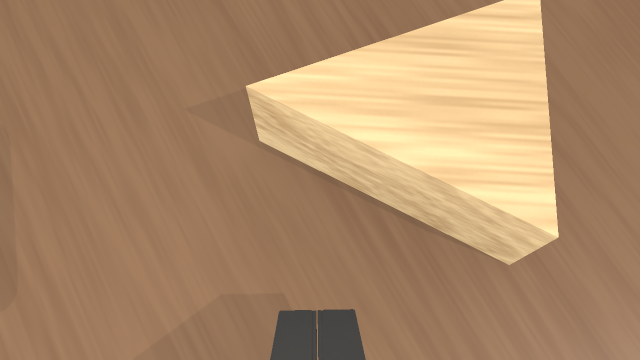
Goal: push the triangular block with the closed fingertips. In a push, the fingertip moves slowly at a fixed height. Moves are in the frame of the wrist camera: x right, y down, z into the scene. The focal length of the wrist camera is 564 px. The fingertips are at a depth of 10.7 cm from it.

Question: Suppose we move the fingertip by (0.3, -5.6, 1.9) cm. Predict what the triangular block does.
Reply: It slides, and turns clockwise by about 40° (seen from above).

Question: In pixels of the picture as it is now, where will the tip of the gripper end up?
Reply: (333, 68)

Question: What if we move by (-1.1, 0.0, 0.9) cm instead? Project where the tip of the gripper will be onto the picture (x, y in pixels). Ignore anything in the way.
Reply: (265, 330)
